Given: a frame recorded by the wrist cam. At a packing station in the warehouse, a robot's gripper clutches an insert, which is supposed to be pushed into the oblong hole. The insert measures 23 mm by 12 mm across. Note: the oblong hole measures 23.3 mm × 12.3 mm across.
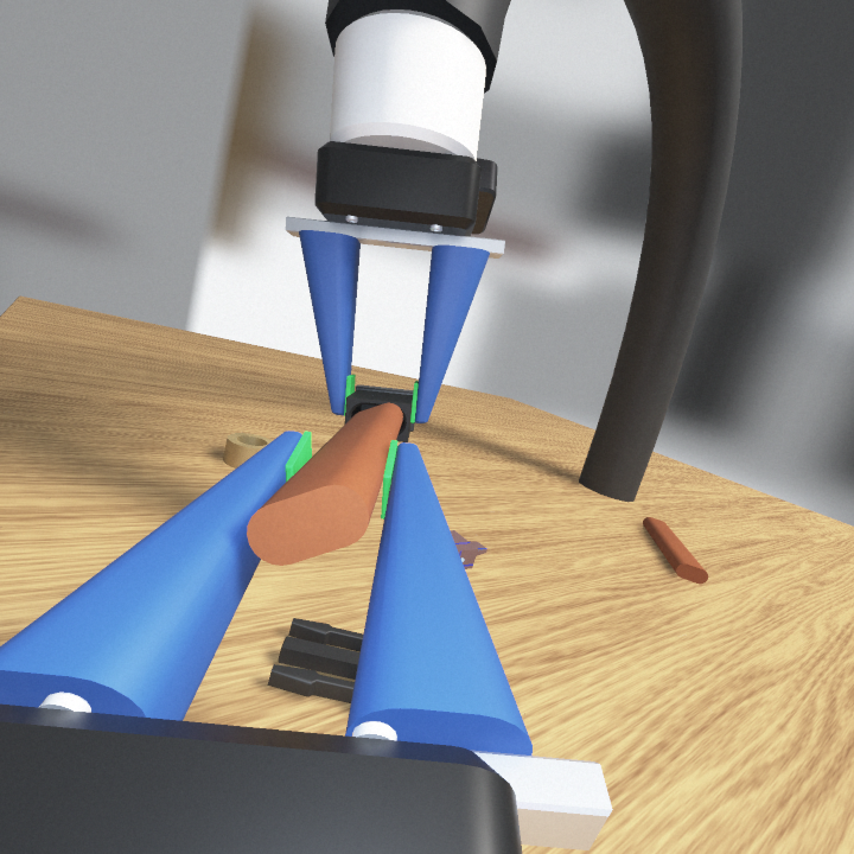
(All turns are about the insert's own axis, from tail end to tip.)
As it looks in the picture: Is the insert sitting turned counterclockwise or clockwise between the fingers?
counterclockwise
